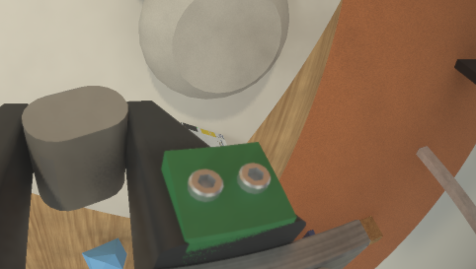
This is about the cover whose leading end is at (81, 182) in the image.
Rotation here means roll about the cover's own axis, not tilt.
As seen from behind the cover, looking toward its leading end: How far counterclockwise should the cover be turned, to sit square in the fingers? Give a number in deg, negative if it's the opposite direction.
-22
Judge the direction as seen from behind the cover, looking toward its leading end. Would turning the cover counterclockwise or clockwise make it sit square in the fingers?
clockwise
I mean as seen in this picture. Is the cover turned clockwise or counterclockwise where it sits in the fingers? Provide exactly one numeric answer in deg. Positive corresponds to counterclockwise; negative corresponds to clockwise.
22
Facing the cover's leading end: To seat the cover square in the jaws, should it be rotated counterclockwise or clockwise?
counterclockwise
